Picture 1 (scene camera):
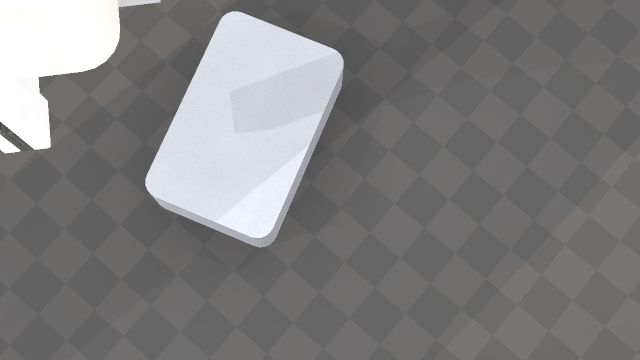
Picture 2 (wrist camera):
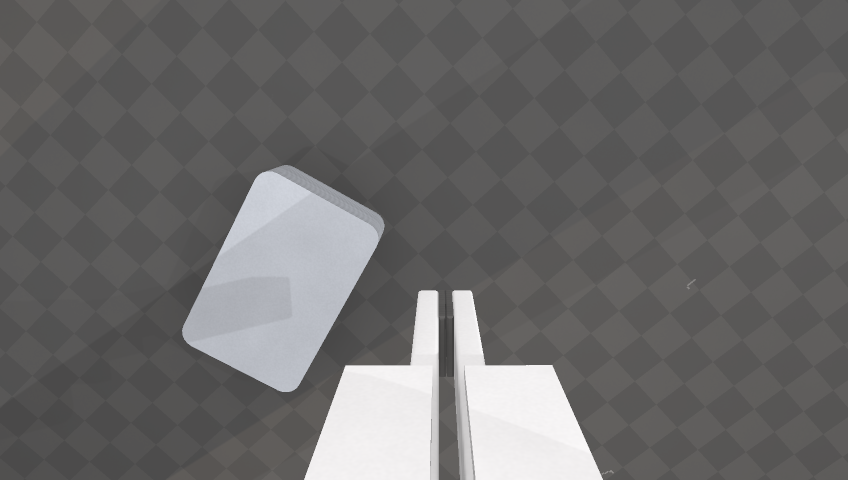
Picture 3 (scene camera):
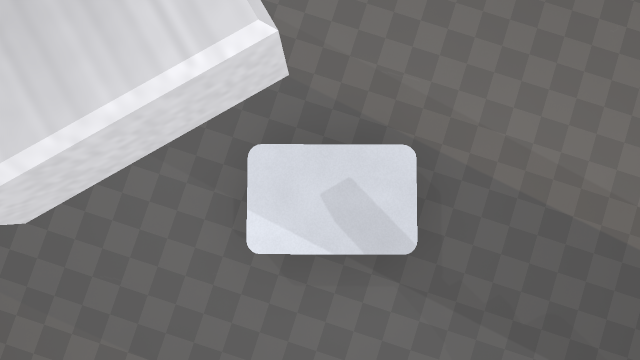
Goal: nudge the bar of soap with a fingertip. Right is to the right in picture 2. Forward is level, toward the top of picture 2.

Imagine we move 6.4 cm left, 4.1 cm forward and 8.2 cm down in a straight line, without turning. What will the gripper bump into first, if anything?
The bar of soap
